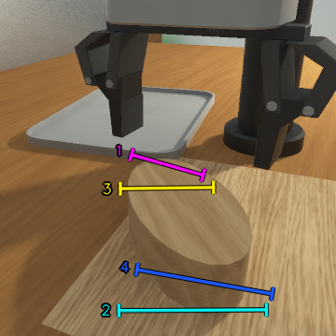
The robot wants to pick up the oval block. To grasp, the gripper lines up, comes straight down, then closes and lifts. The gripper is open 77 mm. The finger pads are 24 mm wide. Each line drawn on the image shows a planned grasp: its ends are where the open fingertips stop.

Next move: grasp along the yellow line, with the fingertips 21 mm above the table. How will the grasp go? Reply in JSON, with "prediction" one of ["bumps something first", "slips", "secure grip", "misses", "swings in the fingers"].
{"prediction": "secure grip"}
